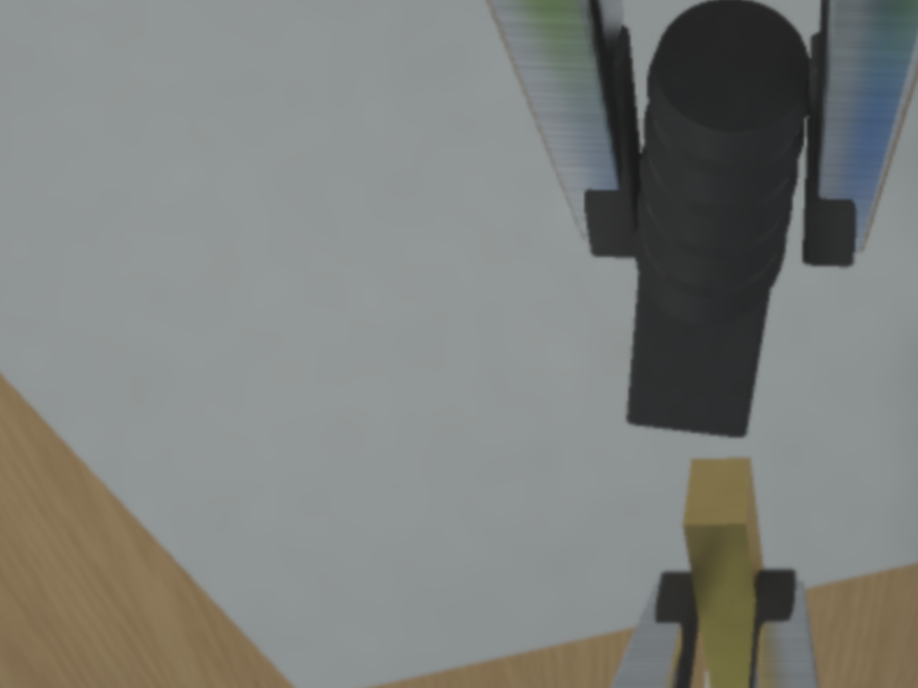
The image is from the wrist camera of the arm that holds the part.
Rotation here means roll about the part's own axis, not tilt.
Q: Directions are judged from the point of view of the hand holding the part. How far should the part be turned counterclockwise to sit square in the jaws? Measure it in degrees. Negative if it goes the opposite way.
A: -1

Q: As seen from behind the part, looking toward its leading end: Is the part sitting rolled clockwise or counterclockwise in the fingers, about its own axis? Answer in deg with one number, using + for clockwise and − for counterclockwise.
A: -1
